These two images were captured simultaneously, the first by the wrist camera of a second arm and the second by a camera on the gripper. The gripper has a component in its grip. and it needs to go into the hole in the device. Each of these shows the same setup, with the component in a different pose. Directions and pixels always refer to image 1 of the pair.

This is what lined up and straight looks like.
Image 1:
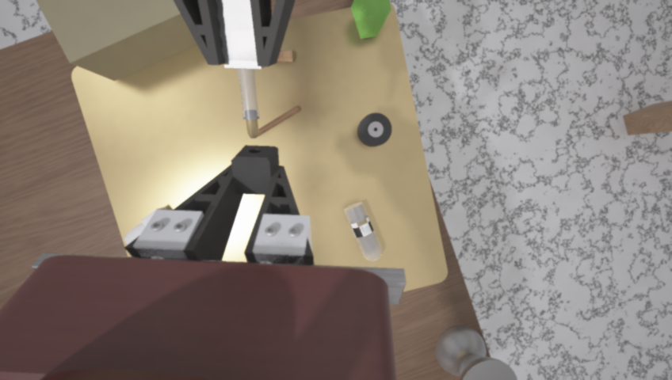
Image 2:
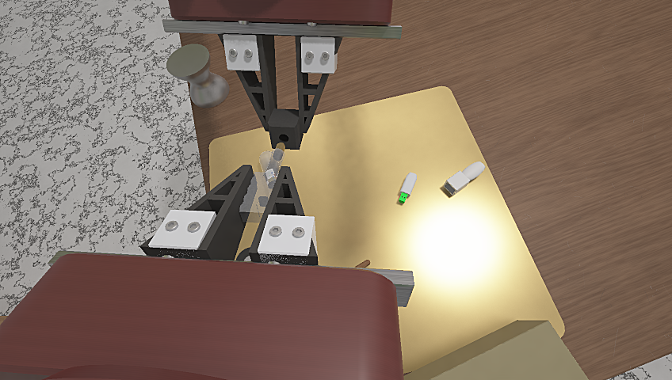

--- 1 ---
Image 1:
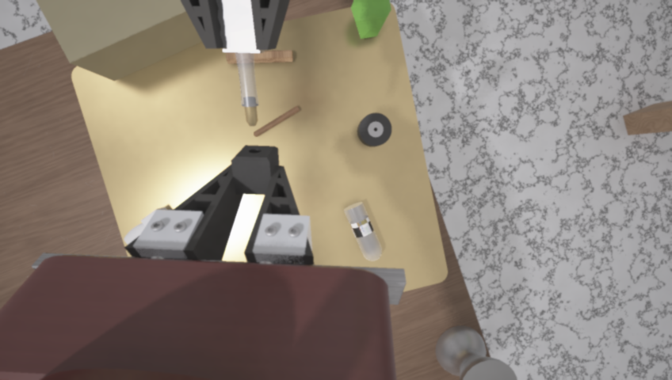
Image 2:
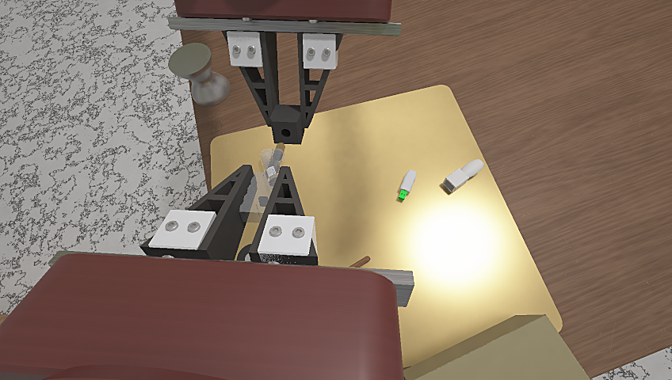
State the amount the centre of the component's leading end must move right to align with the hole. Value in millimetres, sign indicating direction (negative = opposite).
-0.1
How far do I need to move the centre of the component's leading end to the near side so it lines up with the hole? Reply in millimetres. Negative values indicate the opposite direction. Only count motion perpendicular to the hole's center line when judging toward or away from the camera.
-0.1
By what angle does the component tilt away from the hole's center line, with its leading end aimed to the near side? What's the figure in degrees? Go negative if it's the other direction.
0.0

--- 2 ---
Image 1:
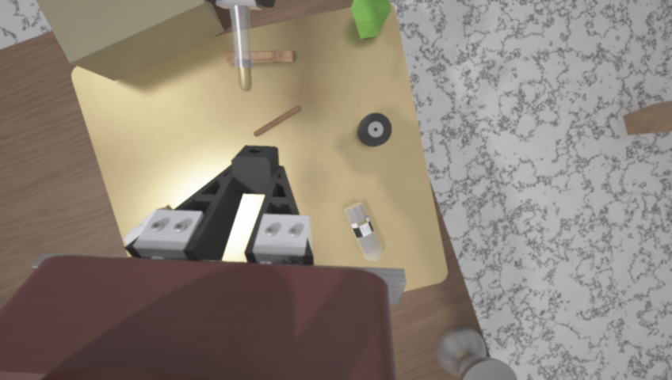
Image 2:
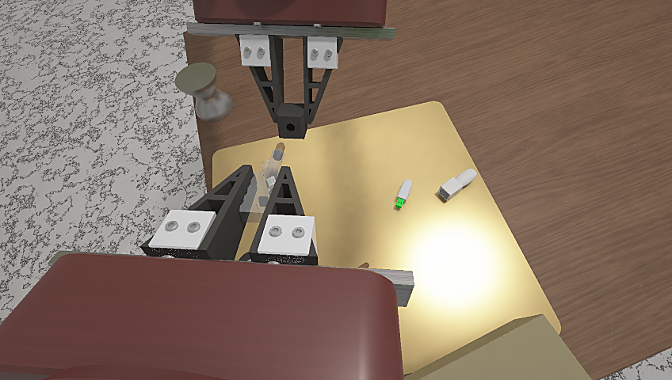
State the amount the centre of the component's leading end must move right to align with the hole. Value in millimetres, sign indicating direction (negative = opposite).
0.9
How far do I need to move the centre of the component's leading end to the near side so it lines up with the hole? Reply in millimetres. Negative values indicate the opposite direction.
-2.9
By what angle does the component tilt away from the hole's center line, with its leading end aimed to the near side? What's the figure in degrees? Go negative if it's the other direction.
4.4
